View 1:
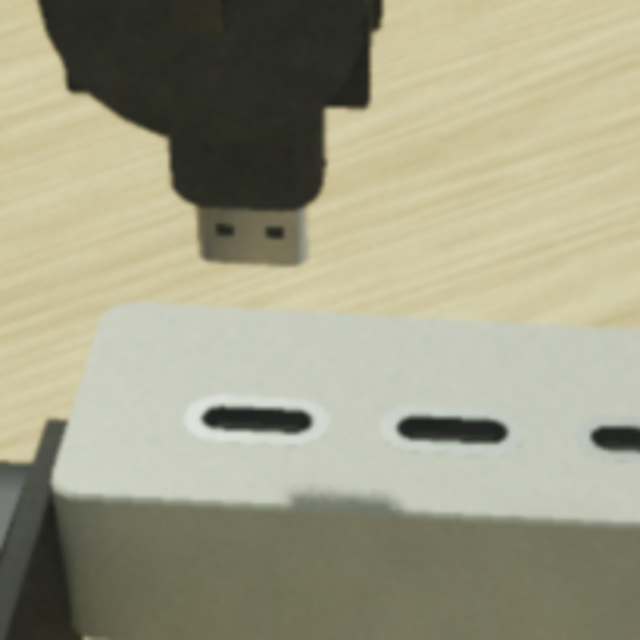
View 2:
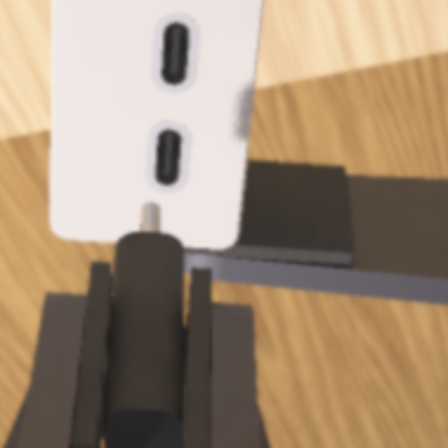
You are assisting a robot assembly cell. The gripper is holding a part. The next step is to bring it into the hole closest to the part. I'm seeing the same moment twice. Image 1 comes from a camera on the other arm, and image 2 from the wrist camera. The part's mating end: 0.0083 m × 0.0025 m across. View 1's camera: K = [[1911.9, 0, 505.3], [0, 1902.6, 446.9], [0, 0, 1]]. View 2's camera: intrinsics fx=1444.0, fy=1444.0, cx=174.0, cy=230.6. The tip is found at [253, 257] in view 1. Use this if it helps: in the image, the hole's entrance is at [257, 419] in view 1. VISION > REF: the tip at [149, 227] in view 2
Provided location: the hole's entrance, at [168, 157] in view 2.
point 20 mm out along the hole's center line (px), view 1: [247, 210]
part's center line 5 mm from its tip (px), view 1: [251, 203]
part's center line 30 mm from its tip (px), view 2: [143, 408]
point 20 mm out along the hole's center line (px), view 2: [162, 257]
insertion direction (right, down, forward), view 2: [0.03, -0.63, 0.78]
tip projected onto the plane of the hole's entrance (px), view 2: [154, 156]
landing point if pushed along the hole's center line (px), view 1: [260, 406]

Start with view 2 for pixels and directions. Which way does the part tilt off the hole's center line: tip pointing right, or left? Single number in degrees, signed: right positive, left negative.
-1.2

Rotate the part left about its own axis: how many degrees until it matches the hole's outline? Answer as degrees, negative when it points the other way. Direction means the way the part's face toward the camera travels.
0.0

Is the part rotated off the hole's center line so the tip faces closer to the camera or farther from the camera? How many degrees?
closer, 0.1°

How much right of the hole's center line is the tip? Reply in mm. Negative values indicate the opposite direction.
-1.8

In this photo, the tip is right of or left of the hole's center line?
left

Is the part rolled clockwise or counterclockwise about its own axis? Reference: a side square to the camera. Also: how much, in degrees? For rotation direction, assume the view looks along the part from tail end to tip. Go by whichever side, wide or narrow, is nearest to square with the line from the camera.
clockwise, 1.2°
